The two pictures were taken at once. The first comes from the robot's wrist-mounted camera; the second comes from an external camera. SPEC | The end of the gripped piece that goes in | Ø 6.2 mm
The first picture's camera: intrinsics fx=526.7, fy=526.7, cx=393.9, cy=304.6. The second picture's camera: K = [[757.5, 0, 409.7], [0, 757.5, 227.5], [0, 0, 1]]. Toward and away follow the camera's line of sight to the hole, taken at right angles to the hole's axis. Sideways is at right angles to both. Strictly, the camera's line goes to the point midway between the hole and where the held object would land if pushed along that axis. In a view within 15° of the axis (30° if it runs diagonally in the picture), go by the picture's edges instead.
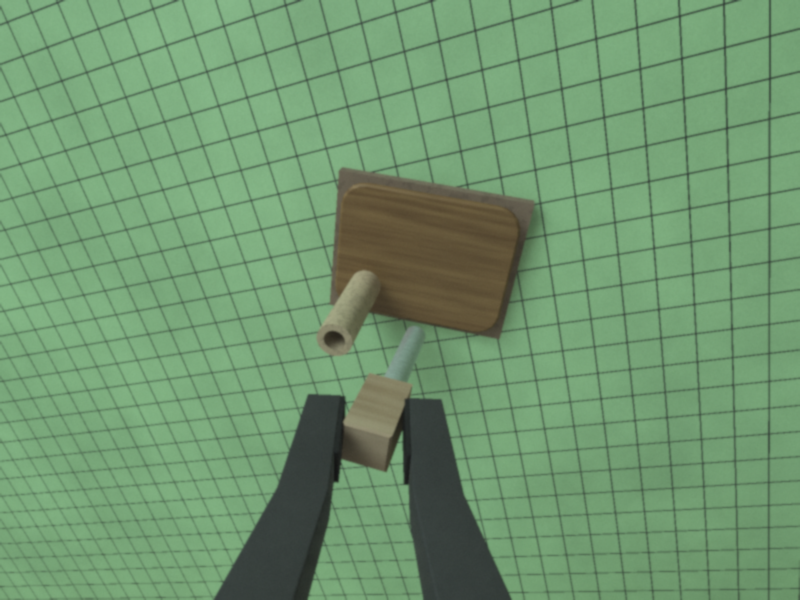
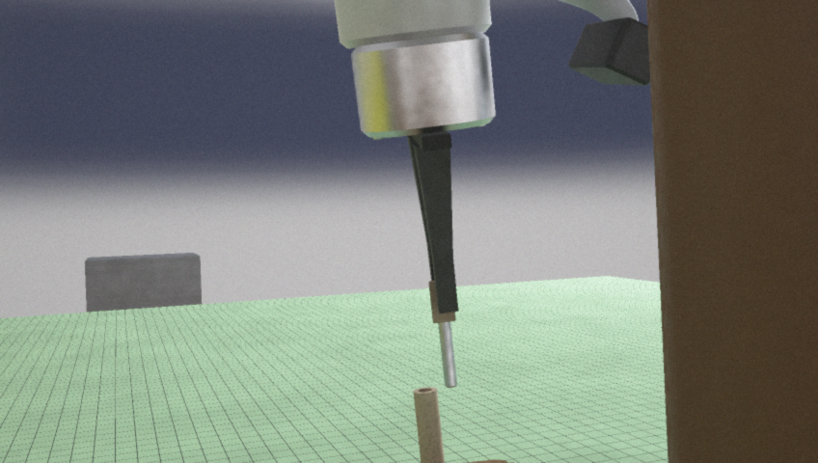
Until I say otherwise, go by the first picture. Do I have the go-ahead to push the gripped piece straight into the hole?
Not yet. Tilt the gripped piece's back end 4° right, pivoting on its tip. Move the gripped piece 23.0 mm left and 19.7 mm away from the camera. Then push it straight in.
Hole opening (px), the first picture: (334, 340)
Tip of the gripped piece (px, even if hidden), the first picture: (416, 333)
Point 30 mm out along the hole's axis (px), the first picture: (303, 394)
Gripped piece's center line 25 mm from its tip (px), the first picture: (395, 380)
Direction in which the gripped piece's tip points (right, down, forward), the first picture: [0.26, -0.44, 0.86]
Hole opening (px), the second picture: (425, 390)
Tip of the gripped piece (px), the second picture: (451, 386)
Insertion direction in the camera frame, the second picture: [0.11, 0.99, 0.02]
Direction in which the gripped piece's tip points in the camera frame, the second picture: [0.10, 0.99, -0.04]
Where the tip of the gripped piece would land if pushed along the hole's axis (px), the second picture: (452, 400)
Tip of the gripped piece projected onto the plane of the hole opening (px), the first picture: (419, 322)
